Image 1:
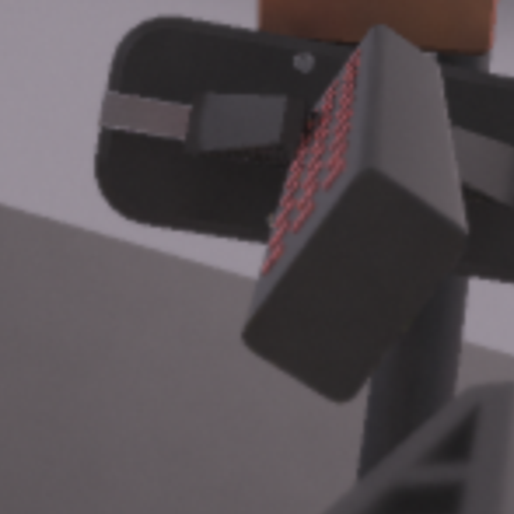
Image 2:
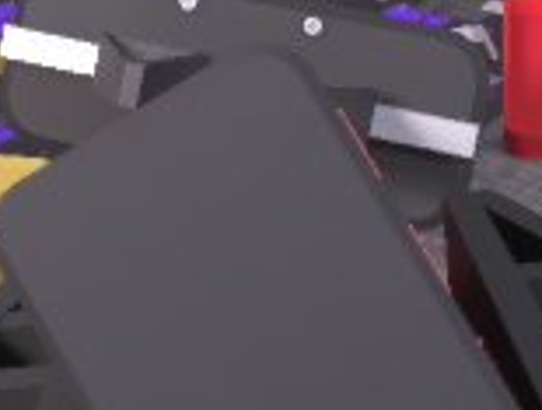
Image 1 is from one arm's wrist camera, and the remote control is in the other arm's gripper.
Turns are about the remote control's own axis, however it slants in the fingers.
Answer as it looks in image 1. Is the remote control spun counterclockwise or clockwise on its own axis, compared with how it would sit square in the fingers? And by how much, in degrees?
25 degrees clockwise

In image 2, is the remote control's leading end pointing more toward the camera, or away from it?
away
